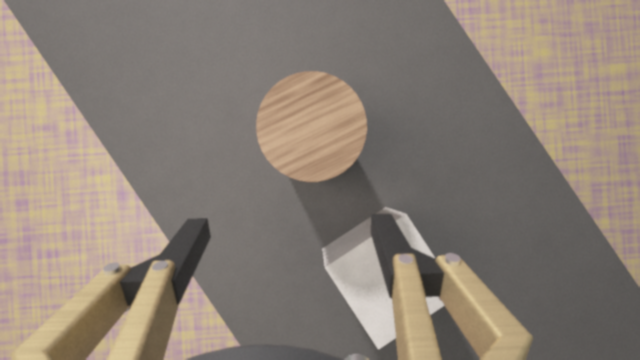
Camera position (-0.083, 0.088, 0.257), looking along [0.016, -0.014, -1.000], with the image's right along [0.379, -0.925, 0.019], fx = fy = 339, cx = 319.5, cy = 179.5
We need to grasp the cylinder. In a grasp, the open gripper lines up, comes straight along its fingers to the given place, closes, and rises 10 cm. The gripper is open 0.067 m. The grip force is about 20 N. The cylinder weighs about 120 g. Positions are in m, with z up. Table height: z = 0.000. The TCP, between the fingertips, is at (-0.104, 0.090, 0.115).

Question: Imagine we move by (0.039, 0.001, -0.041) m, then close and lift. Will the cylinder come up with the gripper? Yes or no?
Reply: Yes

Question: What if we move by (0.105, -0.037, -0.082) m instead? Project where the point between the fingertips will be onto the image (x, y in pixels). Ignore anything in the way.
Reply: (411, 85)

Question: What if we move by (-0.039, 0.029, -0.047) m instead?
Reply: (221, 260)
